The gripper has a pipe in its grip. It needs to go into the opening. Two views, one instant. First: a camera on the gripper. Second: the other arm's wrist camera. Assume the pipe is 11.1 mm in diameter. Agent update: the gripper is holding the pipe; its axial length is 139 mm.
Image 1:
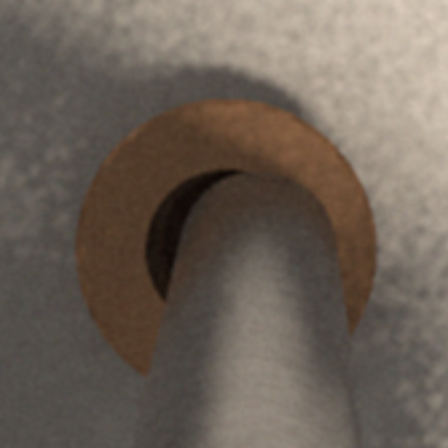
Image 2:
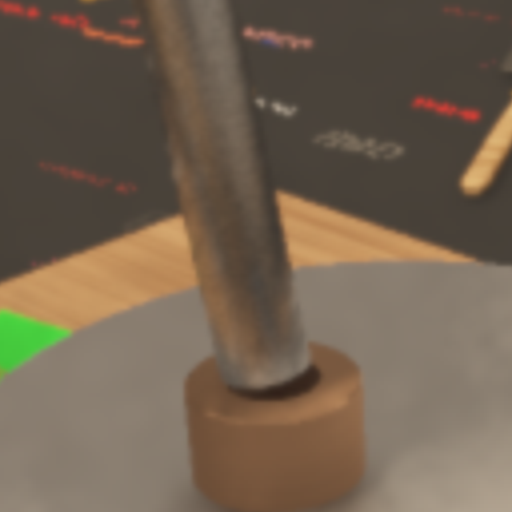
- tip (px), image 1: (258, 249)
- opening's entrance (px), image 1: (226, 250)
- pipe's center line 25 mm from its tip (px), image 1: (255, 319)
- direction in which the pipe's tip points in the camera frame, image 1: [-0.02, -0.24, 0.97]
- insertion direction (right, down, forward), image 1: [-0.02, -0.10, 1.00]
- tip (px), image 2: (265, 366)
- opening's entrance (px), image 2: (273, 378)
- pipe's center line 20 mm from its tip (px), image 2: (231, 213)
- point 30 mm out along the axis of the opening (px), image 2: (257, 149)
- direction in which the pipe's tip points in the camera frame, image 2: [0.13, 0.90, 0.43]
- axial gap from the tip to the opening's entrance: 3 mm
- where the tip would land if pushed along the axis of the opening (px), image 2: (266, 387)
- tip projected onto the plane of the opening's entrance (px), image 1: (259, 248)

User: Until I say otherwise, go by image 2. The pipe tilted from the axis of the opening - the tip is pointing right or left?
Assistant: right

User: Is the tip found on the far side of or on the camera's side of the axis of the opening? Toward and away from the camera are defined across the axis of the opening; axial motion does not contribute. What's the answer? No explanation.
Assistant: camera's side

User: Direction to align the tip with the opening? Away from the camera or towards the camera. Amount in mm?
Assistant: 2 mm away

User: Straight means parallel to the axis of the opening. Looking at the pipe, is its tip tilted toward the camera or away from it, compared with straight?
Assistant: toward

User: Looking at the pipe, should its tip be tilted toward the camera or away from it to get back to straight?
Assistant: away

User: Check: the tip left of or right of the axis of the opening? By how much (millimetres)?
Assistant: 1 mm left

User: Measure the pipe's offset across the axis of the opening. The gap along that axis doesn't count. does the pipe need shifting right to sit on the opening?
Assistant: yes

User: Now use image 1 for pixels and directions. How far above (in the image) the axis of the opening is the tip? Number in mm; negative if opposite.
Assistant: 0
